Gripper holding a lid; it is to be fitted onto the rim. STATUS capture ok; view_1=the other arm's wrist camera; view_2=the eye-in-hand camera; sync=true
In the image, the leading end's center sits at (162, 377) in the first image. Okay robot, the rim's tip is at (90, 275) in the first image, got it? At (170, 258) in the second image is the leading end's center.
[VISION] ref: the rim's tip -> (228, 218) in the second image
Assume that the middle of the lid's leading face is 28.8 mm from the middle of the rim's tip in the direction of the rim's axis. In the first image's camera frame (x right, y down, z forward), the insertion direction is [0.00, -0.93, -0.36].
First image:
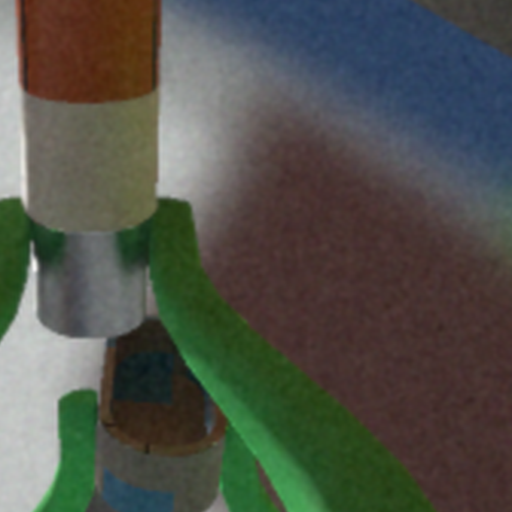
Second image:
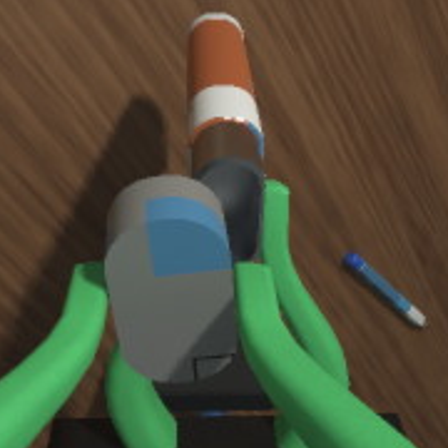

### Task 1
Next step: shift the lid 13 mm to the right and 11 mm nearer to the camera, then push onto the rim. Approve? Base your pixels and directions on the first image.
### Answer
Not yet. That move goes the wrong way. Tilt the lid's tail end 3° to the right, pivoting on its leading end. Roll it 6° clockwise, as seen from its tail end. Move the lid 13 mm to the left and 11 mm nearer to the camera. Then guide it straight on.

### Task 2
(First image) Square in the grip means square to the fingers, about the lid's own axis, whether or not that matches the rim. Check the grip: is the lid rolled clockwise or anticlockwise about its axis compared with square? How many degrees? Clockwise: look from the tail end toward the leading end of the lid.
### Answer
Anticlockwise, 6°
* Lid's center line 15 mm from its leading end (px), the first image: (157, 439)
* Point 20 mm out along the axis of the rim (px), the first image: (91, 373)
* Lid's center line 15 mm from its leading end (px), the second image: (173, 307)
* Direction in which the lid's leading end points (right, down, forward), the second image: [-0.04, -0.52, 0.85]
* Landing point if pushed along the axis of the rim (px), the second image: (172, 185)
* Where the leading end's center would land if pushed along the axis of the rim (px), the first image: (166, 245)

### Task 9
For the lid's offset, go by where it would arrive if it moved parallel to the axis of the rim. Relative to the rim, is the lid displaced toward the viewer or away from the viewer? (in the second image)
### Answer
Toward the viewer

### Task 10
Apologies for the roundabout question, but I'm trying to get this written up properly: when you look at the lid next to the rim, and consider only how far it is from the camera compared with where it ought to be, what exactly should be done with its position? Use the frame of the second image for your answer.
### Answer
Move it farther from the camera
